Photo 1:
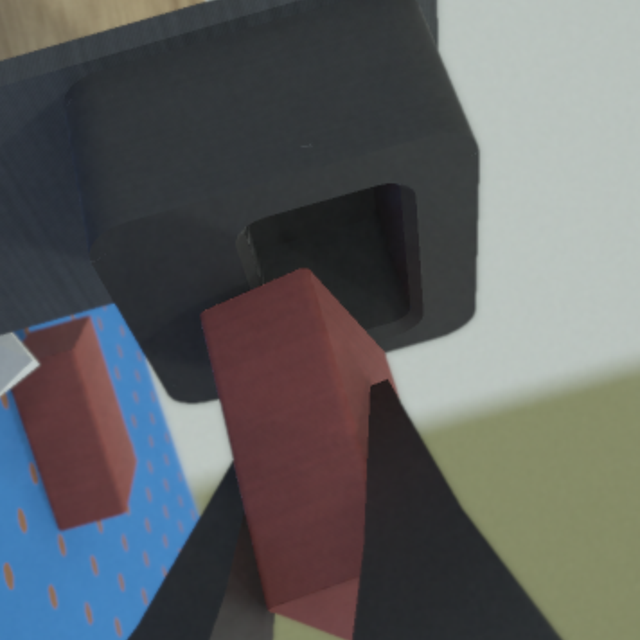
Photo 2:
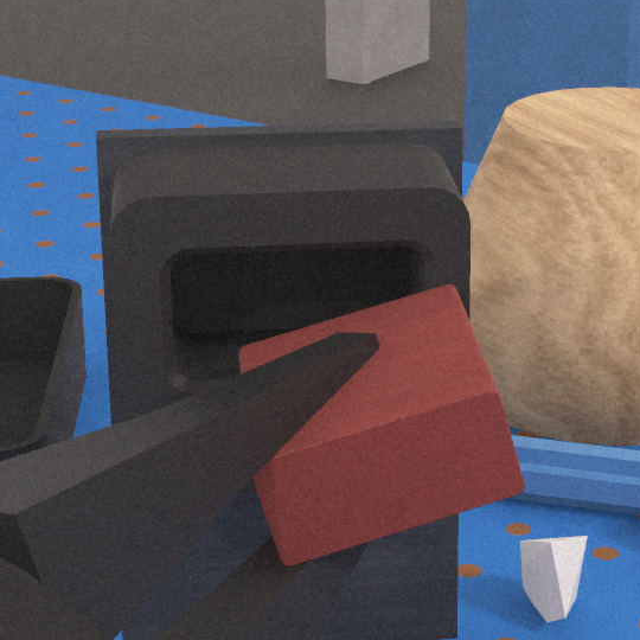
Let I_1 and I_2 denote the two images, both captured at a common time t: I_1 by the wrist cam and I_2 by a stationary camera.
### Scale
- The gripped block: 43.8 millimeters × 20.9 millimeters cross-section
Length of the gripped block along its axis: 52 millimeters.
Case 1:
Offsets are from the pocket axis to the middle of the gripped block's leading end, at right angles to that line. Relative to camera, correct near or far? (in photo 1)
Near
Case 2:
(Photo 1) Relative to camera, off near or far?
Far
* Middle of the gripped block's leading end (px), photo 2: (360, 361)
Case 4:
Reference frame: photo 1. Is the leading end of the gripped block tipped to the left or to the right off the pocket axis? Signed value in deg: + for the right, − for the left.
0
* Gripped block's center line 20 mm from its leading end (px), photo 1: (326, 433)
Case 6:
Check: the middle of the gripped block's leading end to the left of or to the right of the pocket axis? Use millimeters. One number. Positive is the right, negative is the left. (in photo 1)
-9.4
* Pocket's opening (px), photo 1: (338, 283)
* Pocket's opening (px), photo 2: (300, 317)
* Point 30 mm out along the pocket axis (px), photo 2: (312, 378)
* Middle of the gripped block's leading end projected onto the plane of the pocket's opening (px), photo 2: (359, 357)
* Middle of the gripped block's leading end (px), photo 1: (299, 335)
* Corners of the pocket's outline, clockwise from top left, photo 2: (169, 259), (426, 248), (425, 372), (174, 385)
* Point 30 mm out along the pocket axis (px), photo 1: (385, 436)
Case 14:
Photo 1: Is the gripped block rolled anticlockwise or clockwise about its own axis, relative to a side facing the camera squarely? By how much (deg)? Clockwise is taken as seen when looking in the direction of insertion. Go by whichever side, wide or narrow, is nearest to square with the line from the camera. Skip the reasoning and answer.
15 degrees anticlockwise
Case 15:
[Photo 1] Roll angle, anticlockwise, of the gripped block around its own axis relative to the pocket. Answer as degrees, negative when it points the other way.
15
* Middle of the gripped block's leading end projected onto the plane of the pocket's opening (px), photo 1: (296, 326)
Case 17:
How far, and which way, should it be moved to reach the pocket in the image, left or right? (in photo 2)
9.4 mm left
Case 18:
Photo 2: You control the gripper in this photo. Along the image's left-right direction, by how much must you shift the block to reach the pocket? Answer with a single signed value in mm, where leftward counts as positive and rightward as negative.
+9.4 mm
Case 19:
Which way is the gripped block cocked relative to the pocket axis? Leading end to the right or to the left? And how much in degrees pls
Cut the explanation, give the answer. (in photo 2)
0 degrees
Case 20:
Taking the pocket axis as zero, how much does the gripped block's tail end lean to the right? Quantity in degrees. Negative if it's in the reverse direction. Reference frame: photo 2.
0
